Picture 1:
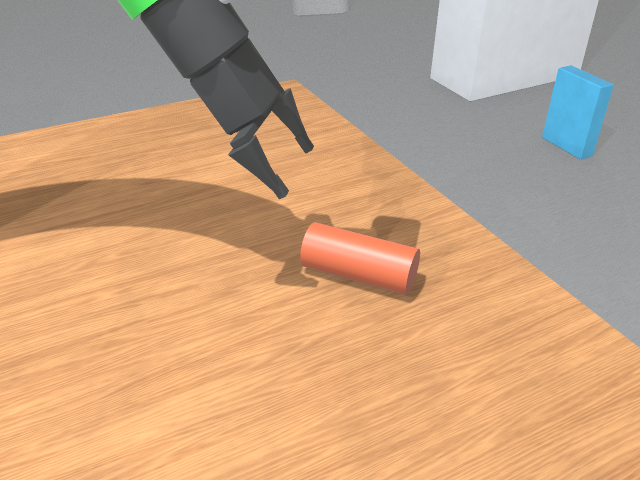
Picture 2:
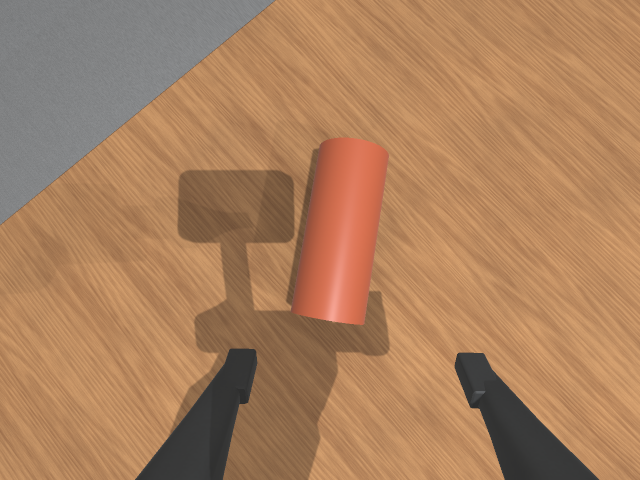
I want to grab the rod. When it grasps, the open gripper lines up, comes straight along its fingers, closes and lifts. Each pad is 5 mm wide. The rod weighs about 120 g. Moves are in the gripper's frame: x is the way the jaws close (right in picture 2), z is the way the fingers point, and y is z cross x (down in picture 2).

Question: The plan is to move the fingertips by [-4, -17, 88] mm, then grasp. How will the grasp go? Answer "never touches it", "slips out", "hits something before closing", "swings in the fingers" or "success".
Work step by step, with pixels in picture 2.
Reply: Open fingertips: [275, 211] and [403, 212]
Their height above the table: 39 mm
Way in: clear.
The fingers overlap it by 5 mm from their tips.
They meet a corner or a slope.
That's too steep for friction to hold.
Answer: slips out

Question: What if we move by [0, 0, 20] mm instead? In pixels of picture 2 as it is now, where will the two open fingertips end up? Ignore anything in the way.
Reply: [265, 318] and [439, 321]

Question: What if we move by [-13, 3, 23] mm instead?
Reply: [236, 319] and [404, 322]
